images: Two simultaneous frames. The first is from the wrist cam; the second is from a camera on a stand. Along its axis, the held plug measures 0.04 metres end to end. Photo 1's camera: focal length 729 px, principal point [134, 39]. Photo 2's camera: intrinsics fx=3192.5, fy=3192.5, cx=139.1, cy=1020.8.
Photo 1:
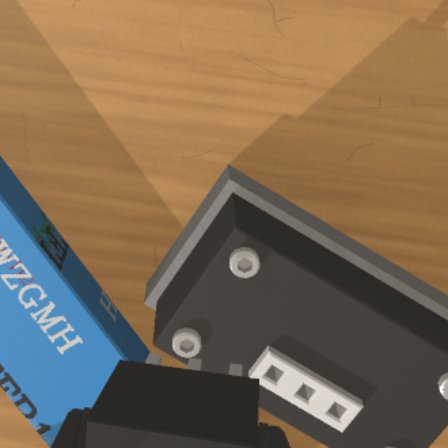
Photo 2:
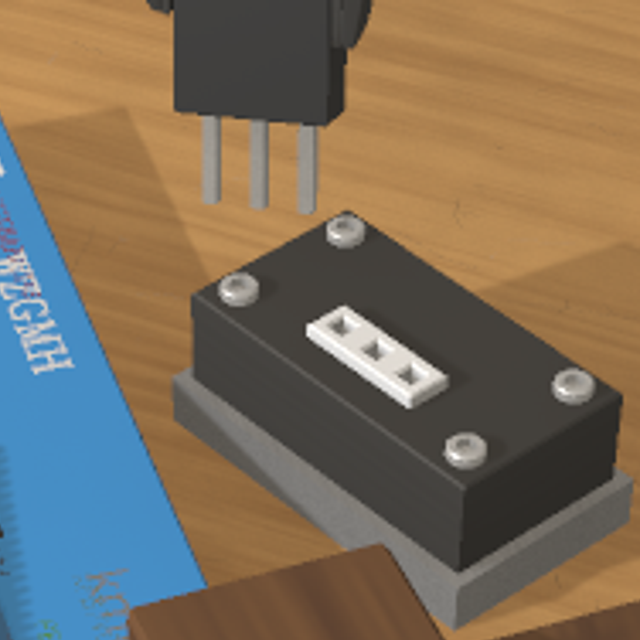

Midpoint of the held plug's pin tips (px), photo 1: [195, 364]
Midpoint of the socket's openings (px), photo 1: [306, 393]
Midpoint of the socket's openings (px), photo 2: [377, 349]
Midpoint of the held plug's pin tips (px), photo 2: [259, 206]
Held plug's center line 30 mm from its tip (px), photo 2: [260, 13]
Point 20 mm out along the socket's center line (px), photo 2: [381, 243]
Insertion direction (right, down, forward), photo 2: [0.02, 0.64, 0.77]
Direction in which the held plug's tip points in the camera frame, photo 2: [0.02, 0.85, 0.53]
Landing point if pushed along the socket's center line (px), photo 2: [258, 266]
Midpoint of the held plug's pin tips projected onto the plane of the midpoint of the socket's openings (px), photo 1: [195, 329]
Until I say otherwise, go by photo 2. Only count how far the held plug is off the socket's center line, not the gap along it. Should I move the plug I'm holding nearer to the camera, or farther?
I should move it nearer.
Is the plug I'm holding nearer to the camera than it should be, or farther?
It's farther than it should be.
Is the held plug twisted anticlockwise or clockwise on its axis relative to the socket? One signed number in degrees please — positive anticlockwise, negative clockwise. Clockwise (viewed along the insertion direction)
29
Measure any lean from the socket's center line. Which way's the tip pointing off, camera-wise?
Toward the camera.
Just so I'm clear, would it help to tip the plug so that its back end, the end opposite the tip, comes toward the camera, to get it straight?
Yes
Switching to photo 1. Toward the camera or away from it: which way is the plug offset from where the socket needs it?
Toward
